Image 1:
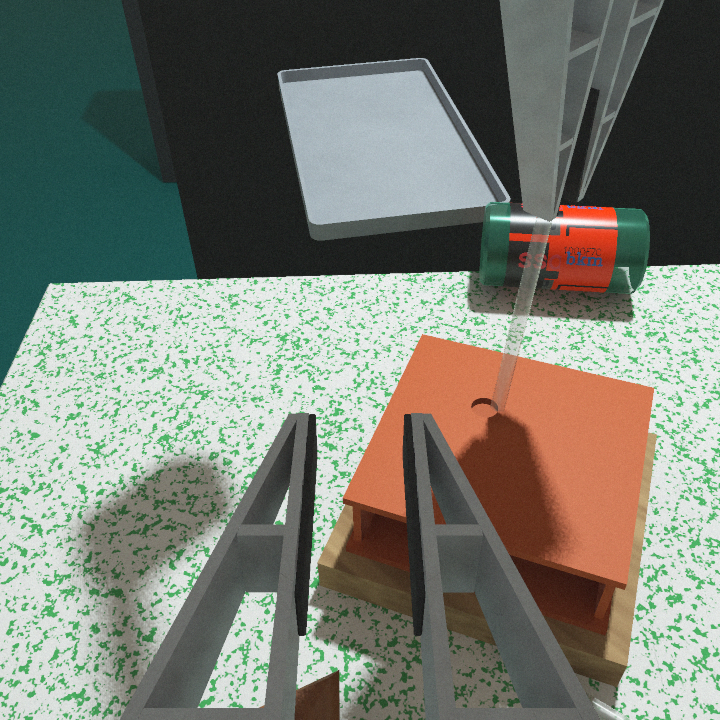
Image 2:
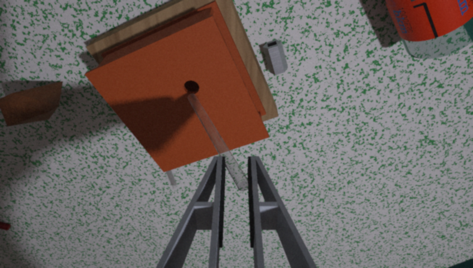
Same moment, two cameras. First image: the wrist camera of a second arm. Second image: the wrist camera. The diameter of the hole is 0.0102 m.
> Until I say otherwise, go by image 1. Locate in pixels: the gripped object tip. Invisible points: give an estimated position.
[497, 408]
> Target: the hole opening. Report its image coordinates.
[484, 407]
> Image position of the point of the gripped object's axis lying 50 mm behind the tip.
[528, 282]
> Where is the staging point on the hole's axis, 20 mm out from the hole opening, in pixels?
[489, 369]
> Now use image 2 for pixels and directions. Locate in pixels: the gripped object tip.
[191, 97]
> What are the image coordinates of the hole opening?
[191, 87]
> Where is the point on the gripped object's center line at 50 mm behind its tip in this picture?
[213, 134]
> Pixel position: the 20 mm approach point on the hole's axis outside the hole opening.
[187, 103]
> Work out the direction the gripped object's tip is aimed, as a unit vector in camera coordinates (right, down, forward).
[-0.35, -0.48, 0.80]
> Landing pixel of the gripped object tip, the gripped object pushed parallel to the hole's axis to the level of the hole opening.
[192, 94]
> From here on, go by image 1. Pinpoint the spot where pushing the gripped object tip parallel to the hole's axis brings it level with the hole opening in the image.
[496, 414]
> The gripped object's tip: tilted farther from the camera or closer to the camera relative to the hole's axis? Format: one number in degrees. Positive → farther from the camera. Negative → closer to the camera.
-21
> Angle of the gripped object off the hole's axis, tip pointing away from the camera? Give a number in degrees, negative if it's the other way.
-21
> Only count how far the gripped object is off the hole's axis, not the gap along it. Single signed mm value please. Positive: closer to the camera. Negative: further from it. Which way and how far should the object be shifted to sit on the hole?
-2.7
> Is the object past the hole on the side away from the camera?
No
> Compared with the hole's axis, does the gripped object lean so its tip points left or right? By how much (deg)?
Left, 5 degrees
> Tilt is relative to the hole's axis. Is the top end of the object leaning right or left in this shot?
Right.
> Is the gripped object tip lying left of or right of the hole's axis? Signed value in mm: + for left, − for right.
-4.8
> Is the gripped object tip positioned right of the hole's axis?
Yes
